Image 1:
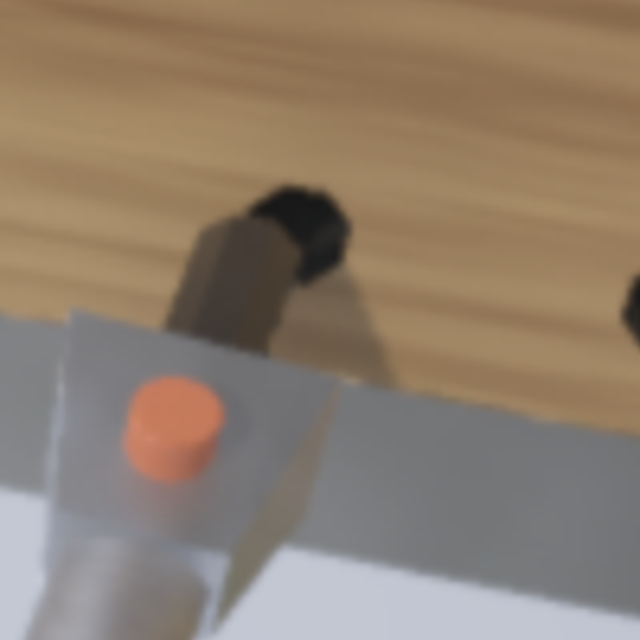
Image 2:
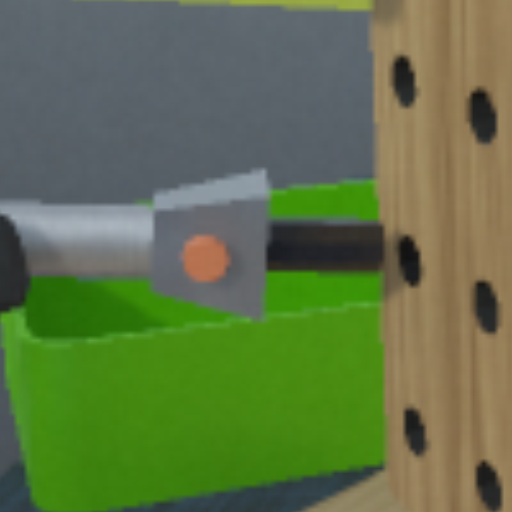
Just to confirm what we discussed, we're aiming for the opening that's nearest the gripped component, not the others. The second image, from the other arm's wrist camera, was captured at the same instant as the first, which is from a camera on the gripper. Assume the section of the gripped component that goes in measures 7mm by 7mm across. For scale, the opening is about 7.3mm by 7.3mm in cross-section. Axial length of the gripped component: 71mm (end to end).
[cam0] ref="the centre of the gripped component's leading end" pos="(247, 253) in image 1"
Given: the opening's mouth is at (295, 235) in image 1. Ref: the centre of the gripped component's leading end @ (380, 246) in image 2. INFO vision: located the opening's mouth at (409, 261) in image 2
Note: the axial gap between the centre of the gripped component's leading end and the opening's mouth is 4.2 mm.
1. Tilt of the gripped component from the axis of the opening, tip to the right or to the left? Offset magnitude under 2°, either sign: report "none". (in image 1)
right

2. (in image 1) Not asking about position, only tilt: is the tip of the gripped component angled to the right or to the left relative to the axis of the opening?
right

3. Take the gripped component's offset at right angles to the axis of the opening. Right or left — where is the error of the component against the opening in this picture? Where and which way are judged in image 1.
Left

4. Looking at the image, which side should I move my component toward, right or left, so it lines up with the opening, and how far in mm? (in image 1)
Right, 3.0 mm

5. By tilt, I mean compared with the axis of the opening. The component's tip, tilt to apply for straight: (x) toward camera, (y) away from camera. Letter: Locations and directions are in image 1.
y

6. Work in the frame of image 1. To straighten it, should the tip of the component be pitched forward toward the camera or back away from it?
The tip should be pitched back away from the camera.

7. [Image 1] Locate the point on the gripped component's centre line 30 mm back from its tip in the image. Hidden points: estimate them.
(132, 575)

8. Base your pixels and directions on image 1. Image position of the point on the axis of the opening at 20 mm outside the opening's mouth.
(274, 365)

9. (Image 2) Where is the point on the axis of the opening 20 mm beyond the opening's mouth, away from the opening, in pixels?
(272, 287)

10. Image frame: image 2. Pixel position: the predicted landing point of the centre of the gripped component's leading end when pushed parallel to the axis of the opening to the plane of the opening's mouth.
(408, 241)

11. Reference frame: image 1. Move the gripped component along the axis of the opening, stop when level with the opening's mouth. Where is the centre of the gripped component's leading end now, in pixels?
(252, 228)
